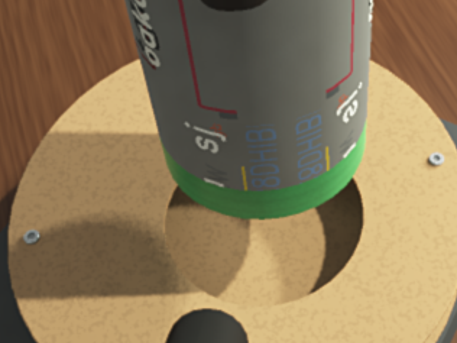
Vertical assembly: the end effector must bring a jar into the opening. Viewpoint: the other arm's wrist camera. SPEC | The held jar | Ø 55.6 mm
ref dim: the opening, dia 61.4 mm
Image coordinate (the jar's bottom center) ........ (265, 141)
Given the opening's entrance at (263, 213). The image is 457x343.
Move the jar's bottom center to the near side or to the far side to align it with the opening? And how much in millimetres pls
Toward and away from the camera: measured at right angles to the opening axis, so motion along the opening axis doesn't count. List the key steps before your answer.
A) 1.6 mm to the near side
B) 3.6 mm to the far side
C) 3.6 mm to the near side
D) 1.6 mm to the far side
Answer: Bottom at (265, 141), opening at (263, 213)
Gap along the axis ≈ 31.9 mm
Pushed straight in, it lands at (273, 202)
Its miss has a component of 10.0 px to the far side
Scale that way ≈ 2.76 px/mm
Offset = 10.0 / 2.76 = 3.6 mm
Answer: C
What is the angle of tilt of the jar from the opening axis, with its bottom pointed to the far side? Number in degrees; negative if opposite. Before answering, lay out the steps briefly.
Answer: Bottom at (265, 141)
30 mm back along its center line: (257, 63)
If it were straight, that would be at (255, 69)
The difference has a component of 6.2 px to the far side
At about 3.01 px/mm, that's 6.2 / 3.01 = 2.1 mm
Its tail end leans asin(2.1 / 30) = 4° that way, so its bottom points to the near side
Answer: -4
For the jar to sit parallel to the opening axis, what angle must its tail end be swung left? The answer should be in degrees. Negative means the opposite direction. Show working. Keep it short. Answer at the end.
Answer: Bottom at (265, 141)
30 mm back along its center line: (257, 63)
If it were straight, that would be at (255, 69)
The difference has a component of 2.6 px right
At about 4.03 px/mm, that's 2.6 / 4.03 = 0.6 mm
Its tail end leans asin(0.6 / 30) = 1° that way, so its bottom points left
Answer: +1
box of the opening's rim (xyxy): [164, 133, 363, 305]
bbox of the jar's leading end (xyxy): [172, 75, 357, 217]
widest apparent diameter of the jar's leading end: 186 px
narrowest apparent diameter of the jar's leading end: 141 px
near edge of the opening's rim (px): (276, 305)
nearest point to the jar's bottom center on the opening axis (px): (254, 153)
